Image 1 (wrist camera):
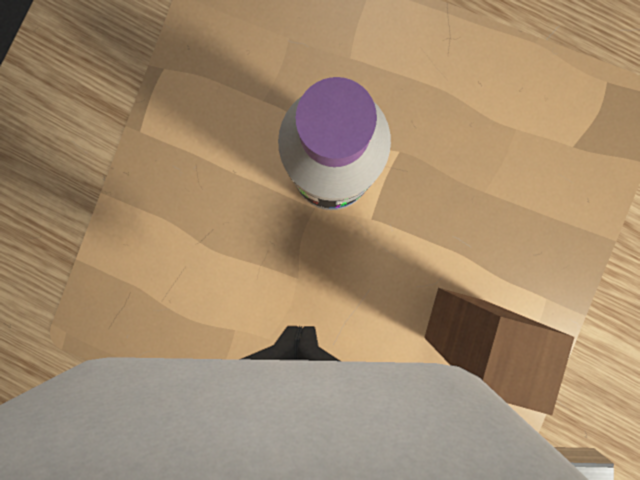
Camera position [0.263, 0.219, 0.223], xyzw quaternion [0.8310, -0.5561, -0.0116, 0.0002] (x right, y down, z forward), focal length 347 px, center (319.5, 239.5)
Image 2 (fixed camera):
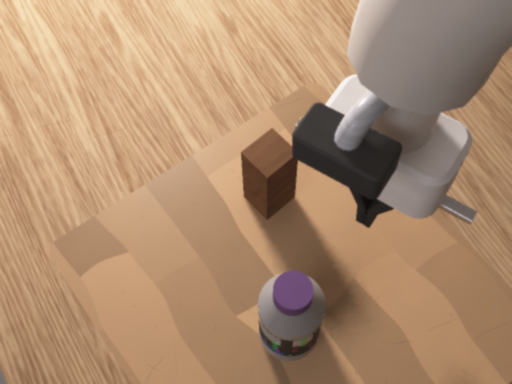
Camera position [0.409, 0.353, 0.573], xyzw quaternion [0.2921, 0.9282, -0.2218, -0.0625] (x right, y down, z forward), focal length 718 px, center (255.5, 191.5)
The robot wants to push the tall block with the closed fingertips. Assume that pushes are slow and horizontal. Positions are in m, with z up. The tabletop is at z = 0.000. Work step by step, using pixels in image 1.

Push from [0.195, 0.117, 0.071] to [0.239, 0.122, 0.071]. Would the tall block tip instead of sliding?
Center of mass: [482, 337]
Path: [483, 467] to [510, 372]
The push is 0.071 m up, and the edge of the base is 0.017 m past the center of mass.
Tipping takes table friction over about 0.2, and most tables have more.
Answer: Yes.
